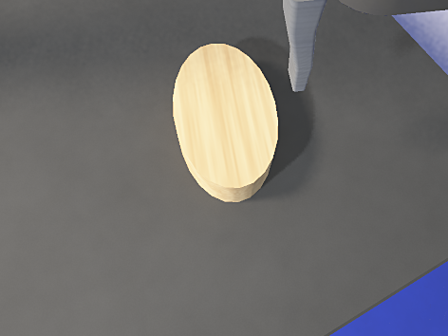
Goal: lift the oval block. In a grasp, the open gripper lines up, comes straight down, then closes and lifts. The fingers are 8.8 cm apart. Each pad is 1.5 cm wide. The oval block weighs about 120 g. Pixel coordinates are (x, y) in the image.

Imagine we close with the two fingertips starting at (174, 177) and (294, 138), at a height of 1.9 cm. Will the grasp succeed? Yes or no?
Yes
